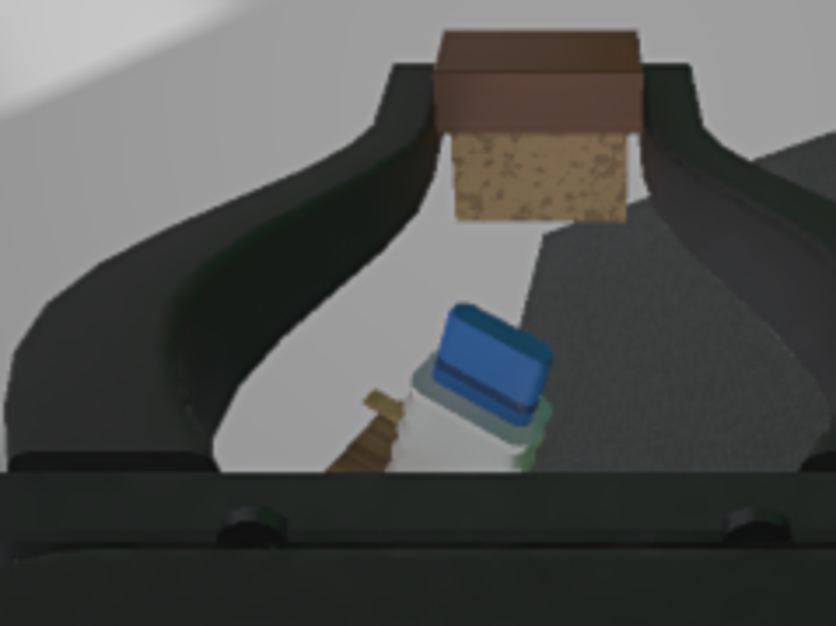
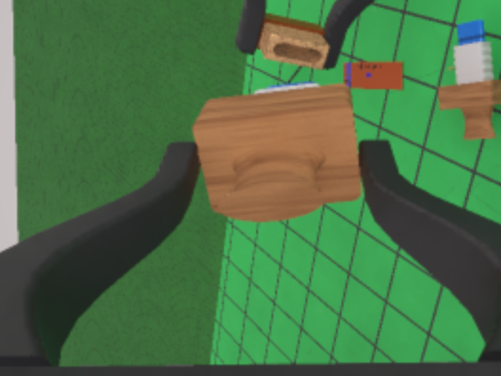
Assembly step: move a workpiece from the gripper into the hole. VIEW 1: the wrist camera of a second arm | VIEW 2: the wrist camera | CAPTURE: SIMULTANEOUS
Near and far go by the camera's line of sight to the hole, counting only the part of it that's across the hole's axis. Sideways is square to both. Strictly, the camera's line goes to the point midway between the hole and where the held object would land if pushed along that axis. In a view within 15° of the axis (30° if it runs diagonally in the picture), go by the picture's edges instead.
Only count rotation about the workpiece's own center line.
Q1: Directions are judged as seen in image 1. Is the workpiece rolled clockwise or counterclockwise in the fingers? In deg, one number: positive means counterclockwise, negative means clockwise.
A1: -8
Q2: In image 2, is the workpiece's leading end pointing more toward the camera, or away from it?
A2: Away
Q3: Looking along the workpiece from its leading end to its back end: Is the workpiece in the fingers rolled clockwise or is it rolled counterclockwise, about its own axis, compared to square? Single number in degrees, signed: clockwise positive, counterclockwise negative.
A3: 8
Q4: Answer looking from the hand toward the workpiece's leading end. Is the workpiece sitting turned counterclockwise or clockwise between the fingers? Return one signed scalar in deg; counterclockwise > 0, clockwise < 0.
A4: 8
